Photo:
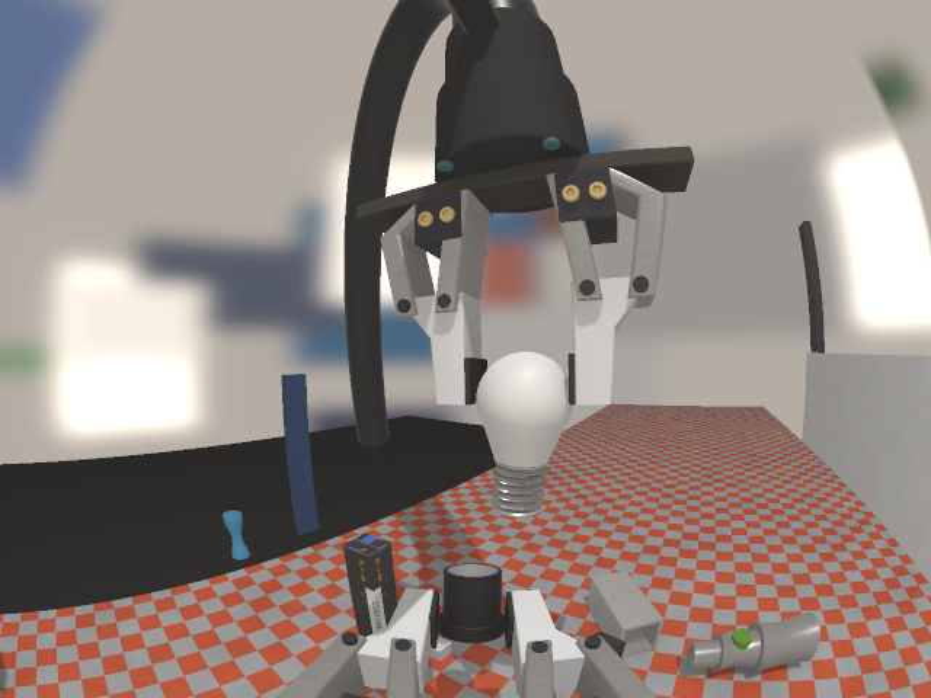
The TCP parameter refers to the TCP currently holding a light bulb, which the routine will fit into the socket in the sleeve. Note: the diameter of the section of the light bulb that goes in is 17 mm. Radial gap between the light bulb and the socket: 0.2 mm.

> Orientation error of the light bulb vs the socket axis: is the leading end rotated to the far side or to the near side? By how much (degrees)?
Far side, 18 degrees

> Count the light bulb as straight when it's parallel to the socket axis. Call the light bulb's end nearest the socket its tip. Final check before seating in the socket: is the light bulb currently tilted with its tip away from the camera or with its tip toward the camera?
It is tilted with its tip 18° away from the camera.

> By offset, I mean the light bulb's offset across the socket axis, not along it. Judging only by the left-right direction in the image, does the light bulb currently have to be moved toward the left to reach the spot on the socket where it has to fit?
Yes

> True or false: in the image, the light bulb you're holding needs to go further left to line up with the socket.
True

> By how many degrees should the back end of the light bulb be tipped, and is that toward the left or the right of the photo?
3°, toward the left.

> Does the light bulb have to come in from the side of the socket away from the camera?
No

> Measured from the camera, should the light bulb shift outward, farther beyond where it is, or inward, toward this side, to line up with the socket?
Outward

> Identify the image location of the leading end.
[516, 508]

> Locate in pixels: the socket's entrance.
[472, 570]

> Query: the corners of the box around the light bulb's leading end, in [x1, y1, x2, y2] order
[493, 499, 539, 517]

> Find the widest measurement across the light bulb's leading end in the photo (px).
47 px

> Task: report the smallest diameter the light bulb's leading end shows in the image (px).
18 px

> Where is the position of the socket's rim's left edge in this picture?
[447, 569]

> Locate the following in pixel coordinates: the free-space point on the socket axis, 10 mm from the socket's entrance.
[473, 543]

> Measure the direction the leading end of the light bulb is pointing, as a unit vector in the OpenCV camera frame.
[-0.05, 1.00, -0.03]

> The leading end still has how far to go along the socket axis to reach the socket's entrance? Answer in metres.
0.0231 m

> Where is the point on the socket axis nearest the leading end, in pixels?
[474, 506]

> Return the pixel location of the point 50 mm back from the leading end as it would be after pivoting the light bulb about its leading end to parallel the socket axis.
[515, 363]

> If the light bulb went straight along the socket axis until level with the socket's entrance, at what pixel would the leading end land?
[515, 574]
